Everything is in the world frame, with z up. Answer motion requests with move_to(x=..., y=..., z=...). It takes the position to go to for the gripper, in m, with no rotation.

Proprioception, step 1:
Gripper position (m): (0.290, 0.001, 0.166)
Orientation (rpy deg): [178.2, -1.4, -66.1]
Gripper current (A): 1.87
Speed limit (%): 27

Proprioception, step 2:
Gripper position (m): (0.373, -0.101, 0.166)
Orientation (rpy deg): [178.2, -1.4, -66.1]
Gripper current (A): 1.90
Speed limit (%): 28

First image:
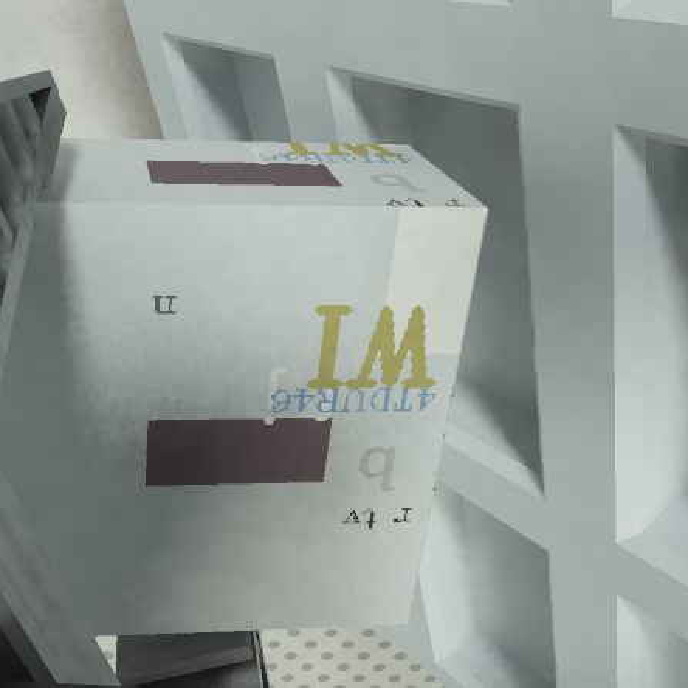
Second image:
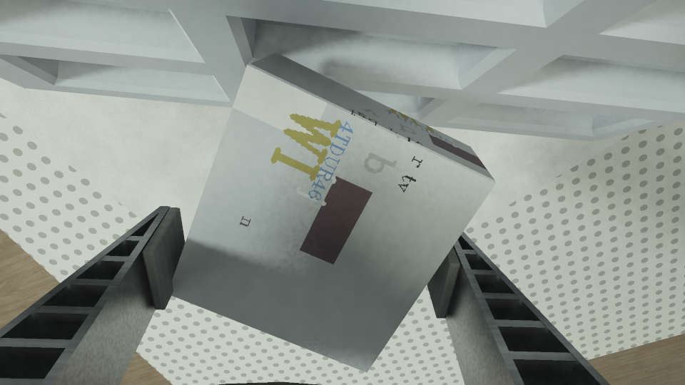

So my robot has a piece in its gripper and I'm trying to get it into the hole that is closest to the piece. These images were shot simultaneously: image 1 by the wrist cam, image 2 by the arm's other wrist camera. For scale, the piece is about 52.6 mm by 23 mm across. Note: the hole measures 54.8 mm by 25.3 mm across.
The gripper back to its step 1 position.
move_to(x=0.290, y=0.001, z=0.166)

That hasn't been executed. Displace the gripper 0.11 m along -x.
move_to(x=0.263, y=-0.101, z=0.166)
